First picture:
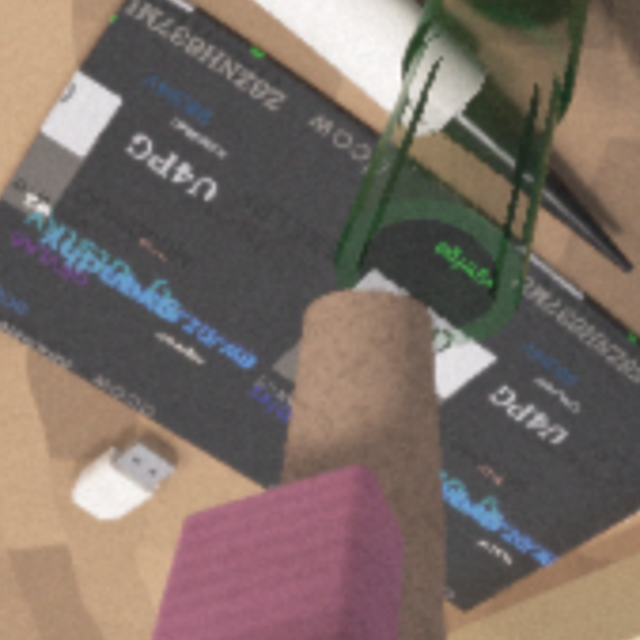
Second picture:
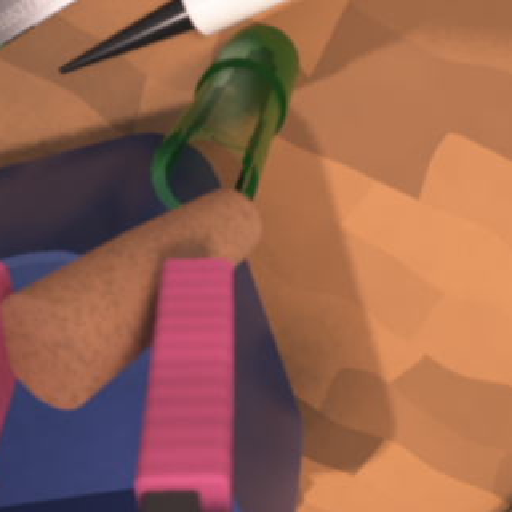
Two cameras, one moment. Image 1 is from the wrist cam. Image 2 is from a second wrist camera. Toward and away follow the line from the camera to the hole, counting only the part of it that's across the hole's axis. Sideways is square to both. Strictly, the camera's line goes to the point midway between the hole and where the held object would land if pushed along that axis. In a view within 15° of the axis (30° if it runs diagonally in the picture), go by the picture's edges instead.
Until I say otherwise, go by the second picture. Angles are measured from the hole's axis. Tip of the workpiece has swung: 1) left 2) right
2

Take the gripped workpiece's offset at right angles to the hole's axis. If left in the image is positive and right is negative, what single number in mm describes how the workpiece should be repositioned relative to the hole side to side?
+7.7 mm

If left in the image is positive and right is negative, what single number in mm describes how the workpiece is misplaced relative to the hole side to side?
-7.7 mm

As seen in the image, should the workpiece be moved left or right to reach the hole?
Left
